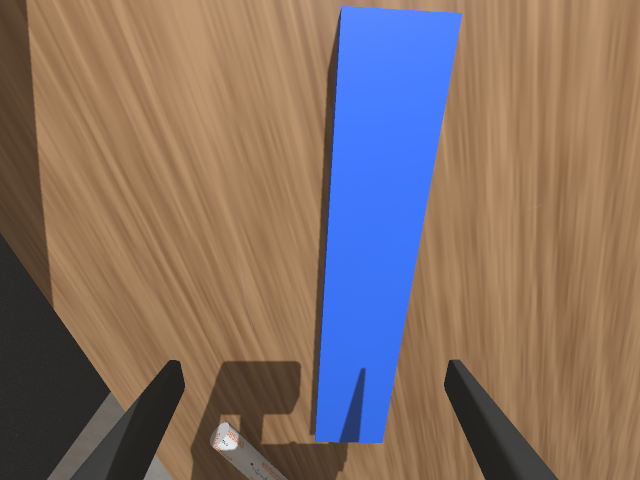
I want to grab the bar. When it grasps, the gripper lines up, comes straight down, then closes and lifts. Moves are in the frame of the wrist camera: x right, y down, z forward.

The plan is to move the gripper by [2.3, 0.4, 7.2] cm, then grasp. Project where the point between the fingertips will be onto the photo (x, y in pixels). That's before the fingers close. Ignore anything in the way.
[361, 322]

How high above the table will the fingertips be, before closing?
2.3 cm

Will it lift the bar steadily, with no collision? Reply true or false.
false
